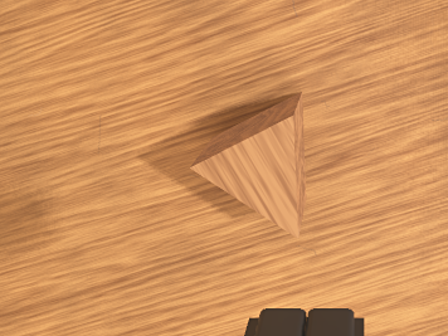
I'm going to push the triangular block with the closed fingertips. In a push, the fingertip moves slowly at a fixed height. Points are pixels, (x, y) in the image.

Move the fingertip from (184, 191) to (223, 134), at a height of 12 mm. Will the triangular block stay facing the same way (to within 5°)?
No.
